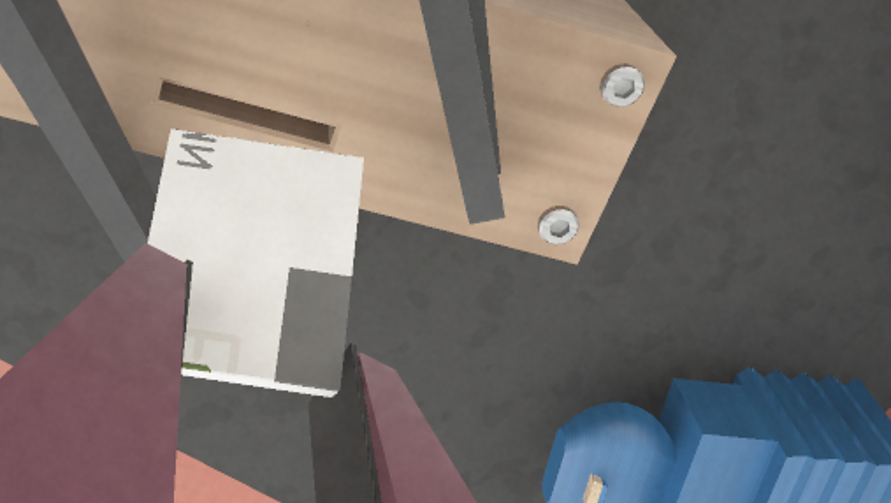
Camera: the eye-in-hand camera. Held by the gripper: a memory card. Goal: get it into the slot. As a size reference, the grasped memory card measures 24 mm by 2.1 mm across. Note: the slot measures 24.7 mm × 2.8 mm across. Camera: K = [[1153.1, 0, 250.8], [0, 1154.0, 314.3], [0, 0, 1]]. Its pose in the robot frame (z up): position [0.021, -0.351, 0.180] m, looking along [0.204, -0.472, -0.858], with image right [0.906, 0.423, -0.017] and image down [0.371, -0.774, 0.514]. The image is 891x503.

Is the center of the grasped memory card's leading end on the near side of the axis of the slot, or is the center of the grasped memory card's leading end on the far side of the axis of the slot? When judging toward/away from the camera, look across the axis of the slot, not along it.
Near side
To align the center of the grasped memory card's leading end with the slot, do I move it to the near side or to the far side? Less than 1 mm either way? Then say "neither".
Far side
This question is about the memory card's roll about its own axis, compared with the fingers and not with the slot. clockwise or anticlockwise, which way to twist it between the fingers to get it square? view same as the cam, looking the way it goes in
clockwise
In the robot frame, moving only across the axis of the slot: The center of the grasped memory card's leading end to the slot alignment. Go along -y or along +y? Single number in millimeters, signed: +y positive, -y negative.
-3.3
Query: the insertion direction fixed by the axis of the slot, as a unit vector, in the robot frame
[0.00, 0.00, -1.00]
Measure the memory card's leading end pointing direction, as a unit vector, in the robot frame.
[-0.11, 0.50, -0.86]
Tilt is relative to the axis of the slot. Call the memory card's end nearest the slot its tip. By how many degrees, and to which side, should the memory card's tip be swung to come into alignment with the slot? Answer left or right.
6 degrees, left
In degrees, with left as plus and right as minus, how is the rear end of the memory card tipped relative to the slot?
+6°
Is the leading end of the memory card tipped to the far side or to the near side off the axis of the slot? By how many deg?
30° to the near side
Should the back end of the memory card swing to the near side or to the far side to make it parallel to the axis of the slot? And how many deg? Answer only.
30° to the near side
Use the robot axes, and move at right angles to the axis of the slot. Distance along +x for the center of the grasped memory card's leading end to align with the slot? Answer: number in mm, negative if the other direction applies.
-1.5
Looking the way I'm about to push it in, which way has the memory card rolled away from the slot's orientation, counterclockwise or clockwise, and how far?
Counterclockwise, 9°.
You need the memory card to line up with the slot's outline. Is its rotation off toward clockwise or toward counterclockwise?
It's off toward counterclockwise.
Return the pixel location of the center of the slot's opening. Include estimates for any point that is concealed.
(247, 114)
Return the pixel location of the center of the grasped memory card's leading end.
(266, 147)
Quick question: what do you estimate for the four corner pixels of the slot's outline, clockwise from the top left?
(162, 82), (335, 128), (329, 146), (157, 101)
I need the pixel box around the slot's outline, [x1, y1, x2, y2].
[157, 82, 335, 146]
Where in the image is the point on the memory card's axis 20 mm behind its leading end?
(245, 286)
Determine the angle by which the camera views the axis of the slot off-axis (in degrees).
21
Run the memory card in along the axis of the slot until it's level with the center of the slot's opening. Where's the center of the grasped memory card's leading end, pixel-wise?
(267, 98)
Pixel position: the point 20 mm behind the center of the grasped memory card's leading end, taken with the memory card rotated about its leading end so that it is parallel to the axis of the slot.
(265, 218)
